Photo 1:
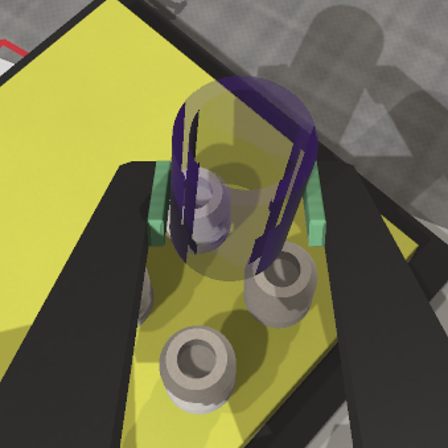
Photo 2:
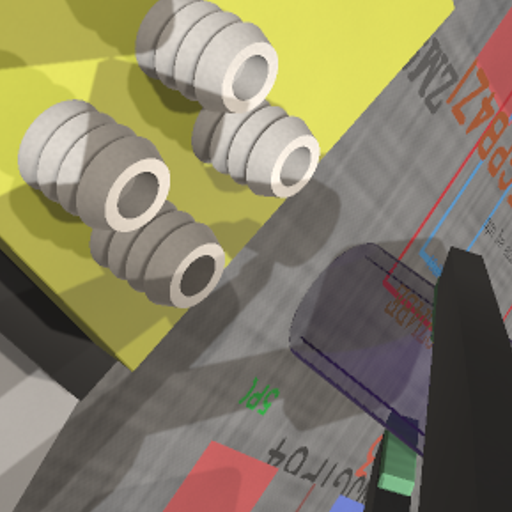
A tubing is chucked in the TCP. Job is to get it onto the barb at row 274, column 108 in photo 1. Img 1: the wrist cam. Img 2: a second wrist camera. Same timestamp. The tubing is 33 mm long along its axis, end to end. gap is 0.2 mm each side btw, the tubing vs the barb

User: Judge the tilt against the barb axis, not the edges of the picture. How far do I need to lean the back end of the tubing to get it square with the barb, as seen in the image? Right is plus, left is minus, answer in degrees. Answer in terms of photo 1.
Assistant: -5°
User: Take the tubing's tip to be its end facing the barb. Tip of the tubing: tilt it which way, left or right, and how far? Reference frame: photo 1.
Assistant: 5° to the right
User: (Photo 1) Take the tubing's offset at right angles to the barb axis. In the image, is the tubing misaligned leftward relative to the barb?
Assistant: No
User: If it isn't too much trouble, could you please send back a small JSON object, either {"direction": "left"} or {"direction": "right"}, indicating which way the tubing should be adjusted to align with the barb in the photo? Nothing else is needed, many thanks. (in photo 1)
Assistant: {"direction": "left"}
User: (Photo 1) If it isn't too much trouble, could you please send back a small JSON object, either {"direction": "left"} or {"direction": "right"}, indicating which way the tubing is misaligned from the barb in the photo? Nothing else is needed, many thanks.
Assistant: {"direction": "right"}
